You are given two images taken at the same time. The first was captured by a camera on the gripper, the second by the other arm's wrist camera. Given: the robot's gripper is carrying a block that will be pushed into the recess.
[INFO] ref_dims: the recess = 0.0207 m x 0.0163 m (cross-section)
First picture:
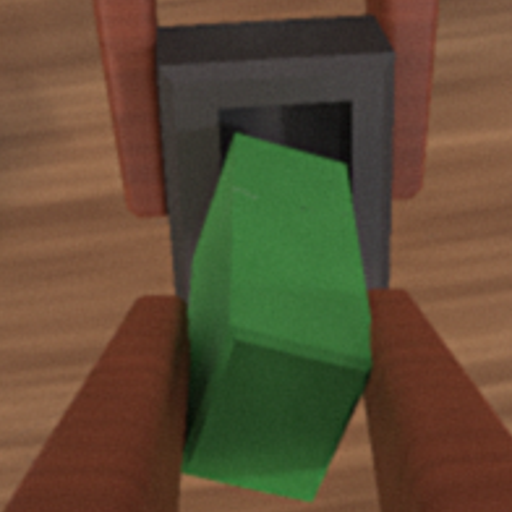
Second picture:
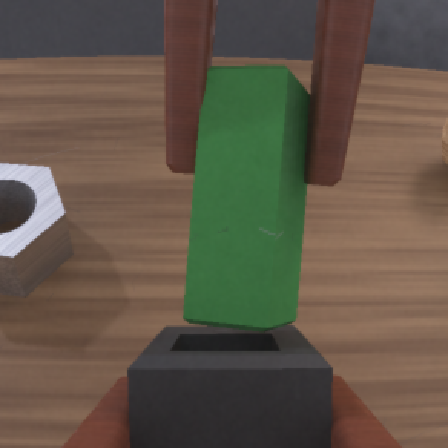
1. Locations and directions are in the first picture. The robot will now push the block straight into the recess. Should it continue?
No. Swing the block's back end 5° right, pivoting on its leading end. Turn it 19° counterclockwise, as seen from its back end. Move the block 3 mm right and 2 mm toward the camera. Then slide it straight in.

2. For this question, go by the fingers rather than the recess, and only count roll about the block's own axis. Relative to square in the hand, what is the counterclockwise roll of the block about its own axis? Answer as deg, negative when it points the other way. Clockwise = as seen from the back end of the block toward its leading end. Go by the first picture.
-19
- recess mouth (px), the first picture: (287, 181)
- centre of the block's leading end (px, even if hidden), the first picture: (267, 209)
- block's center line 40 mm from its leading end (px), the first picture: (273, 419)
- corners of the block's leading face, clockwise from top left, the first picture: (240, 137), (336, 165), (293, 276), (201, 252)
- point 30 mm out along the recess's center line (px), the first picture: (320, 316)
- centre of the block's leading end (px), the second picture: (242, 323)
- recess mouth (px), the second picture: (225, 341)
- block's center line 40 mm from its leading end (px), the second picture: (262, 84)
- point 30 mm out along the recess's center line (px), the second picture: (225, 155)
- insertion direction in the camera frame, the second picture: [0.00, 1.00, 0.04]
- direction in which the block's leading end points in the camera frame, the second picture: [-0.08, 1.00, 0.03]
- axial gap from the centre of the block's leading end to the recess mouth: 3 mm
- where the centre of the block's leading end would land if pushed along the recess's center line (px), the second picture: (242, 339)
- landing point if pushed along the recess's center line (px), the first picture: (265, 199)
